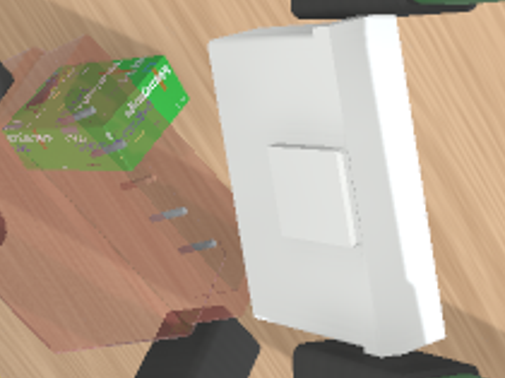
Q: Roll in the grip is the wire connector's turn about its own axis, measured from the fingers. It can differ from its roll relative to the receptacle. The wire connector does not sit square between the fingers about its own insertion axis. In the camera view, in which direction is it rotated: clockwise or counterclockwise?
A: Counterclockwise
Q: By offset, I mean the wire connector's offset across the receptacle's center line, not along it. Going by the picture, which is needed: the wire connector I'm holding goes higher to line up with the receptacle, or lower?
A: higher
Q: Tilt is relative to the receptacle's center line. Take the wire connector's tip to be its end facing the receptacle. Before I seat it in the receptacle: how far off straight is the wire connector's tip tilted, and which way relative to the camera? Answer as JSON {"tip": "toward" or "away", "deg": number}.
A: {"tip": "away", "deg": 13}
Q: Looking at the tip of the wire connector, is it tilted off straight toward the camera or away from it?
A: Away
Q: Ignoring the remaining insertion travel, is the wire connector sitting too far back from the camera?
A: Yes.
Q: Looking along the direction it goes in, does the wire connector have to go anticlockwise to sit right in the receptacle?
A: Yes
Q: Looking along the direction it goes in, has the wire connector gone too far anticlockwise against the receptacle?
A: No
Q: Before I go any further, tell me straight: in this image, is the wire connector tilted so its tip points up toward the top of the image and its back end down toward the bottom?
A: Yes
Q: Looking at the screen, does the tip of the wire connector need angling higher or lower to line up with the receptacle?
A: Lower
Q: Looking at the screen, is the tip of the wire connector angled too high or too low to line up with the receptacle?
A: Too high
